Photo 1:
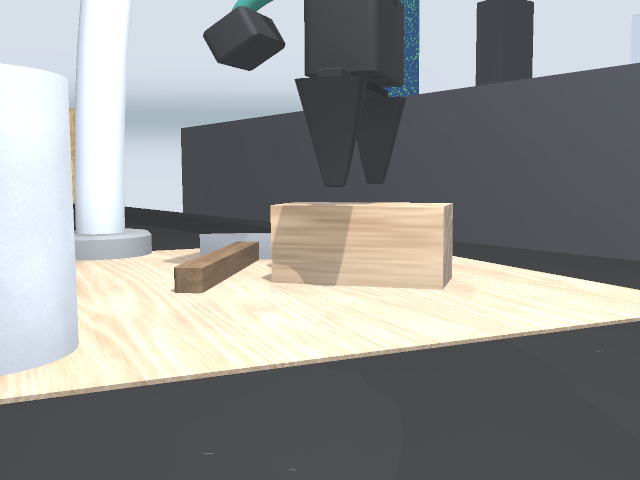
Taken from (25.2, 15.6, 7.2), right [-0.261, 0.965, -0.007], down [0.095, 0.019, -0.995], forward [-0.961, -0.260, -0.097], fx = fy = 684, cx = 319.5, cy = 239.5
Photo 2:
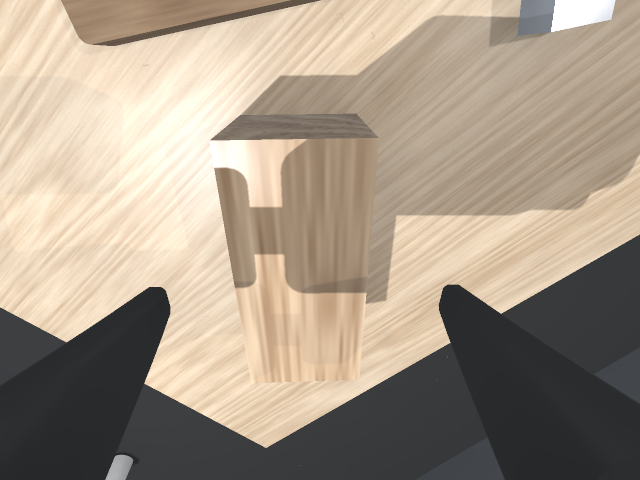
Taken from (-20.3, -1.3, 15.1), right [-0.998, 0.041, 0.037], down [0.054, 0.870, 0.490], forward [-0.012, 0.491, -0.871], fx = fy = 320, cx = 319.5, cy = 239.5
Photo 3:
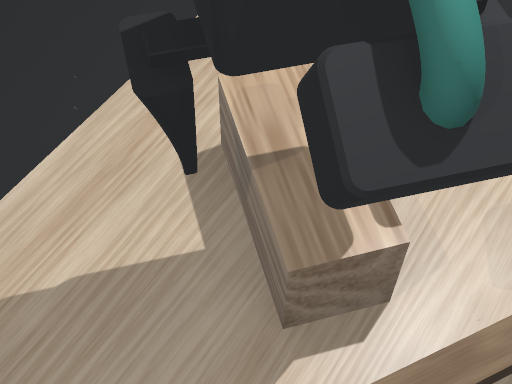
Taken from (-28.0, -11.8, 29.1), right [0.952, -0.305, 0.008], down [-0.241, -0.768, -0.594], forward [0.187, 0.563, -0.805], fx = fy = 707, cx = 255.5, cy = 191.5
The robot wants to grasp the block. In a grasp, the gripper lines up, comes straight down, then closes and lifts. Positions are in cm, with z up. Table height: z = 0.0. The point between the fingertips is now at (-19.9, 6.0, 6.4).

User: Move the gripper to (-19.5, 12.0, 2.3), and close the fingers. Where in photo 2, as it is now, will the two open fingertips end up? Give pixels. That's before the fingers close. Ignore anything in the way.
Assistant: (218, 337) and (390, 334)

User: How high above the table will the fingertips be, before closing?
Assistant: 2.3 cm

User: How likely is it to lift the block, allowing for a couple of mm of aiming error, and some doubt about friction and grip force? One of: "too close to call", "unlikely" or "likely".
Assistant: likely
